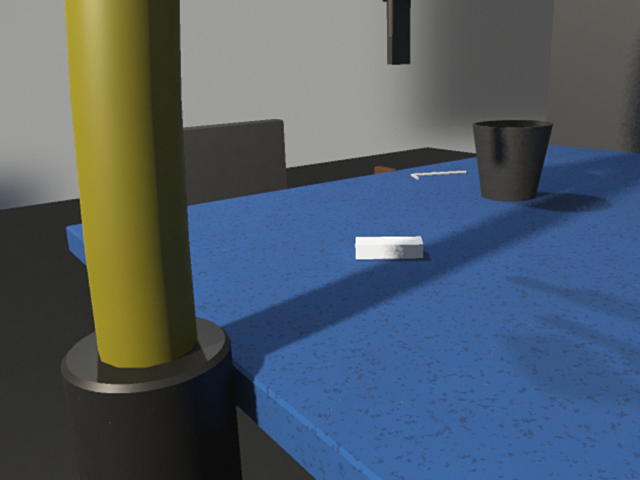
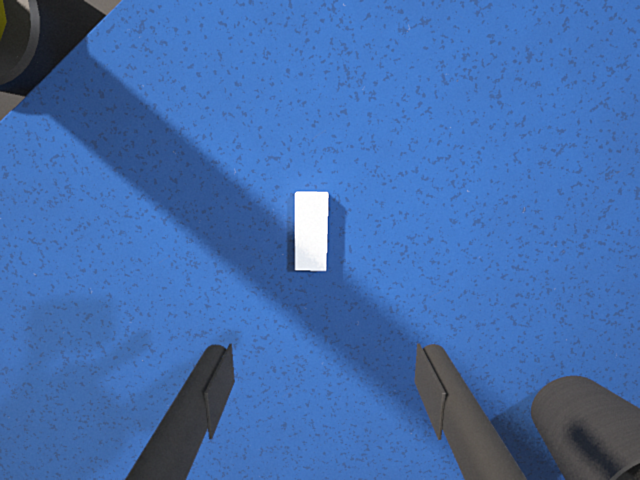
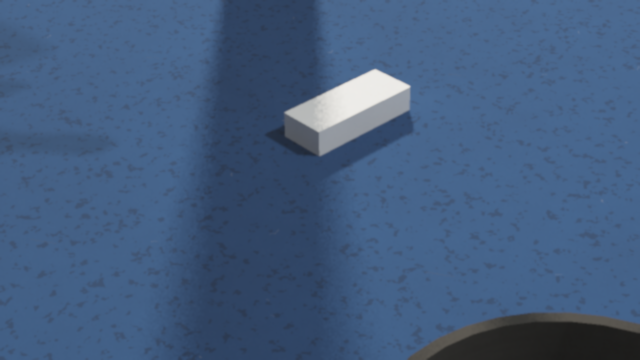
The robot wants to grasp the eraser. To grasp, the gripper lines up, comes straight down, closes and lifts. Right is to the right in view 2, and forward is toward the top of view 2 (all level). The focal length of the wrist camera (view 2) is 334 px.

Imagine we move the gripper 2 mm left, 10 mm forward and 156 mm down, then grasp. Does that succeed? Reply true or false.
true

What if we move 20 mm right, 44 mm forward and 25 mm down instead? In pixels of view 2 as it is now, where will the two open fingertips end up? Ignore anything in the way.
(300, 211) and (461, 210)

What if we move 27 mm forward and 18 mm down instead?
(242, 262) and (407, 261)

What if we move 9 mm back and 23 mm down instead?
(250, 348) and (398, 348)

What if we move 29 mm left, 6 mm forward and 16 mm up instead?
(107, 378) and (323, 378)

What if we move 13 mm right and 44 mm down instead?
(289, 303) and (419, 303)

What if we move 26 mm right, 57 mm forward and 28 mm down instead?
(316, 173) and (479, 172)

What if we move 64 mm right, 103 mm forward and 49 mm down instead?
(416, 50) and (566, 48)

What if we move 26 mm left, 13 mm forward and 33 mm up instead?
(67, 400) and (339, 400)
